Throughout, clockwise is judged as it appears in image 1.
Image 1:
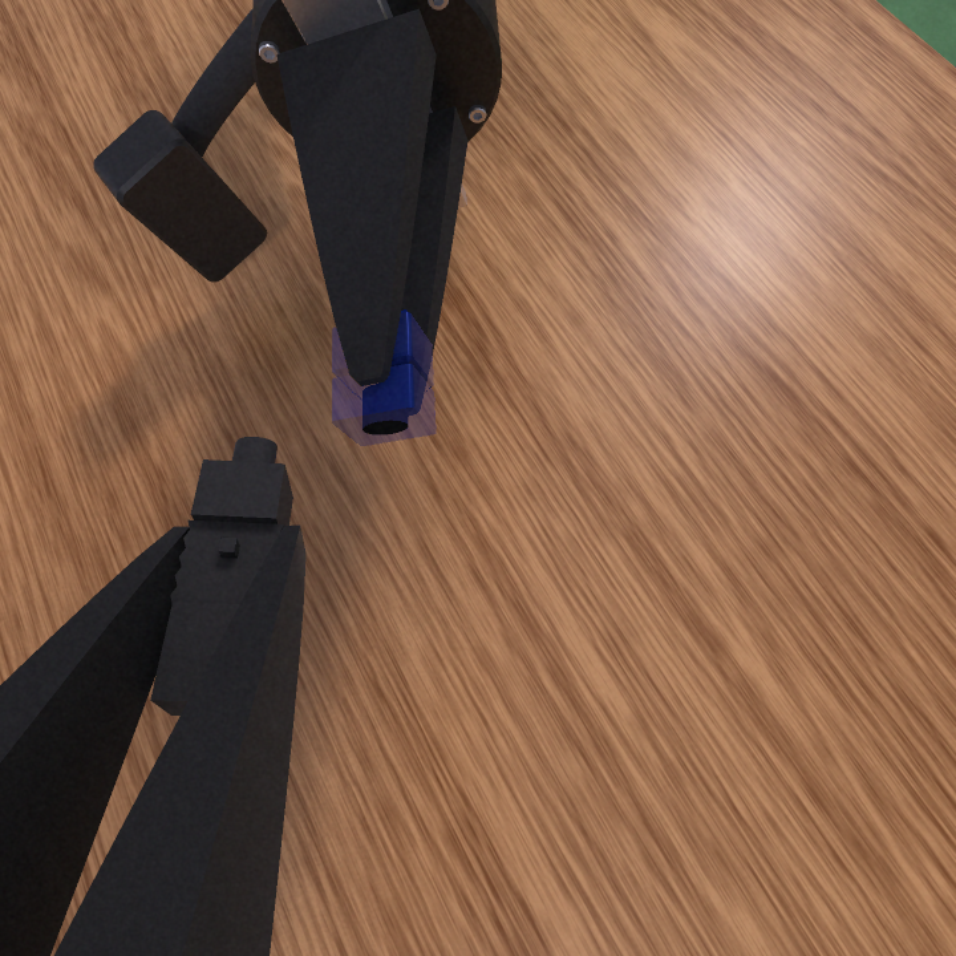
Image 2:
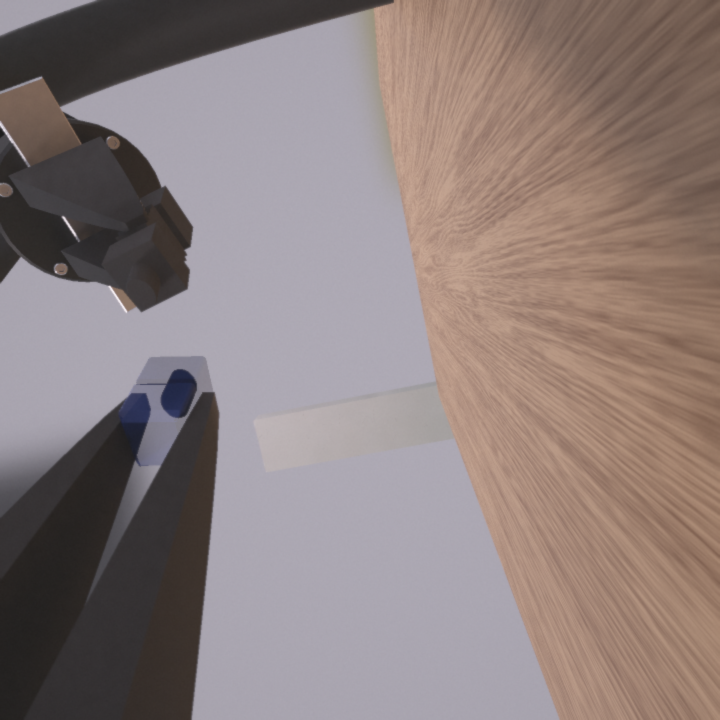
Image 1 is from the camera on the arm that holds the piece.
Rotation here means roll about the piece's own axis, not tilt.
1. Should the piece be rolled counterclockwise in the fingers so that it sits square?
Yes
